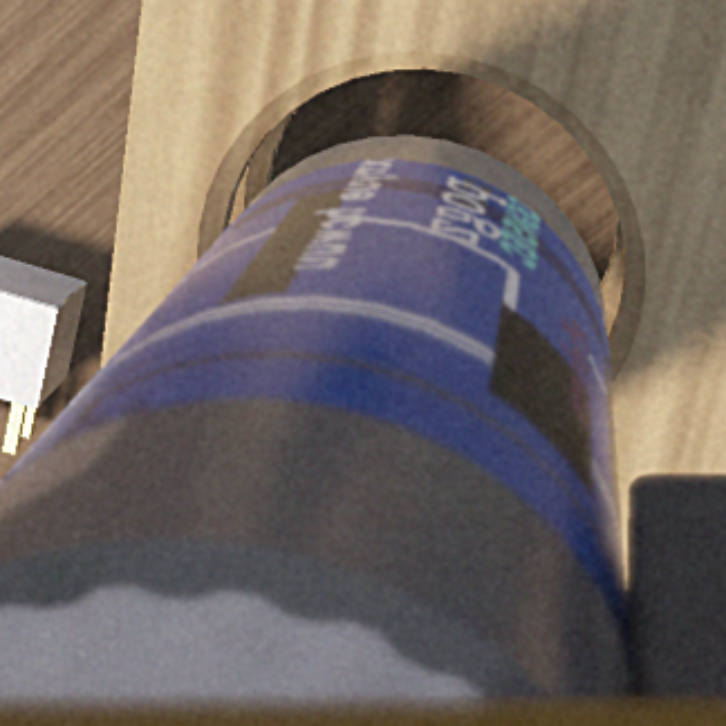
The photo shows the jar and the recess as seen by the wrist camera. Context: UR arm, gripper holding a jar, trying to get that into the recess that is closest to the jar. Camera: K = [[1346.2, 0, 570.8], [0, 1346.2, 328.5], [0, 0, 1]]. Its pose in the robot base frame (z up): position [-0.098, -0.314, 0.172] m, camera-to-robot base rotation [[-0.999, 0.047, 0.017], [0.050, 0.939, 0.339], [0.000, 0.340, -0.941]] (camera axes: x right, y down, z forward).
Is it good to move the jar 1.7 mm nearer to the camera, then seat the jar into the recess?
Yes. It's already straight, so go ahead.
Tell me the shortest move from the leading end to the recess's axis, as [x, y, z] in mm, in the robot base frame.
[-0.2, -1.7, 0.0]
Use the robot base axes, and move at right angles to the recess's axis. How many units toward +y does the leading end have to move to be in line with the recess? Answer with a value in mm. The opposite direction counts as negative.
-1.7
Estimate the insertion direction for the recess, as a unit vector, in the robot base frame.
[0.00, 0.00, -1.00]
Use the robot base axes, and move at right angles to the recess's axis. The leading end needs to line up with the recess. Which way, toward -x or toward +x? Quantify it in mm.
0.2 mm -x
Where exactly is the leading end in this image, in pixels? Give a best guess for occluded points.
(411, 324)
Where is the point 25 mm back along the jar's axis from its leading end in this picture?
(376, 428)
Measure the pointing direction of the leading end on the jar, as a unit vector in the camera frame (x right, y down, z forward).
[0.00, -0.34, 0.94]
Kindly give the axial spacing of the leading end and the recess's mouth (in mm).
9.5
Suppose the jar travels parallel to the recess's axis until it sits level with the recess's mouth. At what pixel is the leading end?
(421, 293)
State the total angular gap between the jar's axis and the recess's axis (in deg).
0
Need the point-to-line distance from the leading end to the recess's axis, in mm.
1.7
